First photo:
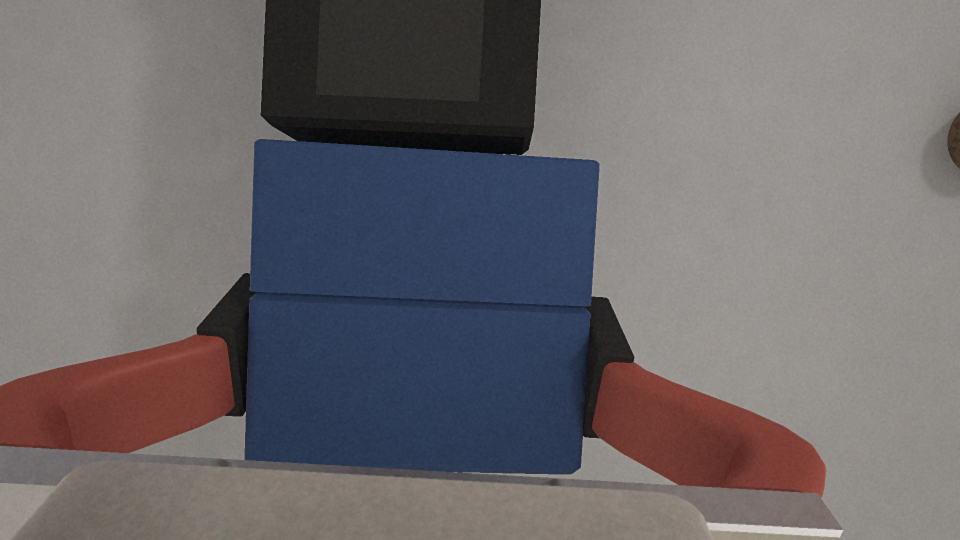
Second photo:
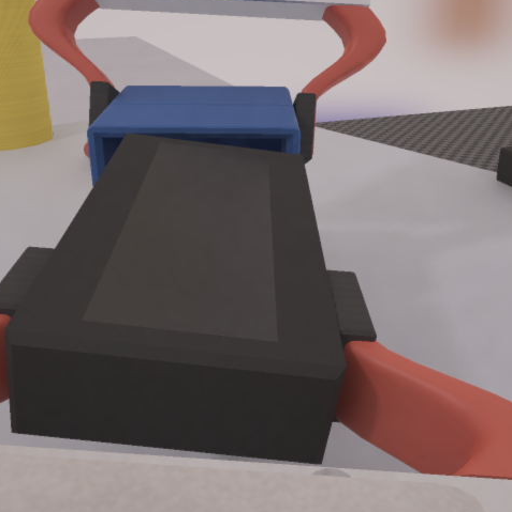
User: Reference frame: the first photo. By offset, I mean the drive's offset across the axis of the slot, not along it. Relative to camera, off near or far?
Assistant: Near
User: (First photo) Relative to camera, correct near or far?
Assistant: Far
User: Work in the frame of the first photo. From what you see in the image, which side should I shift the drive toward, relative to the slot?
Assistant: The right
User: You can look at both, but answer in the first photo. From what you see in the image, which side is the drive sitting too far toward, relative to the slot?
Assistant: The left
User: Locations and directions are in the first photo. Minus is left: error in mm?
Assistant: -4.9 mm
